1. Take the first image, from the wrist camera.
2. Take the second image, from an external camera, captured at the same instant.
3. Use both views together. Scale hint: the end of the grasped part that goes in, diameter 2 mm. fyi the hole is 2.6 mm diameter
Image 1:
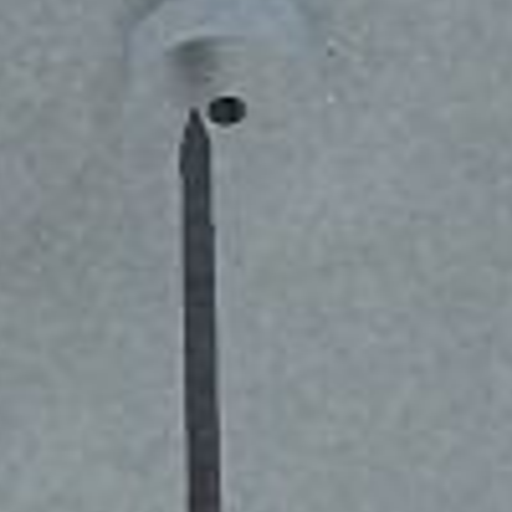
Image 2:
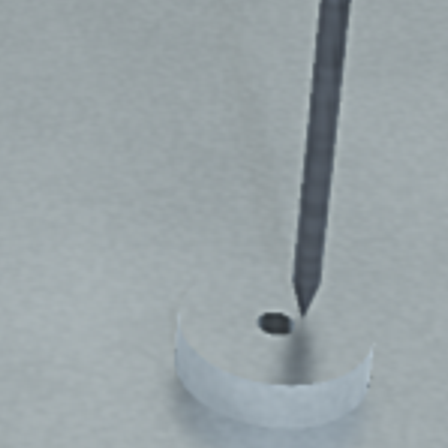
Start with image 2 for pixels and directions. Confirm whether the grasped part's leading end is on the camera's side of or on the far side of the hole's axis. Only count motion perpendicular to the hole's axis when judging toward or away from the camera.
far side
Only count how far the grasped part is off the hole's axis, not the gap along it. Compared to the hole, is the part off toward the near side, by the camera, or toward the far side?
Toward the far side, 1.1 mm.
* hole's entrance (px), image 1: [226, 110]
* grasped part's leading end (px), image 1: [194, 108]
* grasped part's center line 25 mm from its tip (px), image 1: [202, 447]
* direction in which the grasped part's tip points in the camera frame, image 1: [-0.02, -0.90, 0.43]
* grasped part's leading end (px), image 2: [302, 315]
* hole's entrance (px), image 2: [275, 323]
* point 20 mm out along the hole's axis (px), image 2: [299, 78]
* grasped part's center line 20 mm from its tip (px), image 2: [328, 71]
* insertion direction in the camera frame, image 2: [0.03, 0.87, 0.48]
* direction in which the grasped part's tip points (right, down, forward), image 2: [0.03, 0.87, 0.48]
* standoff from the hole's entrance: 0.2 mm
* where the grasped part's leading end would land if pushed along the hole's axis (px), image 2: [302, 317]
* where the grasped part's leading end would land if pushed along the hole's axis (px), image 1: [194, 106]
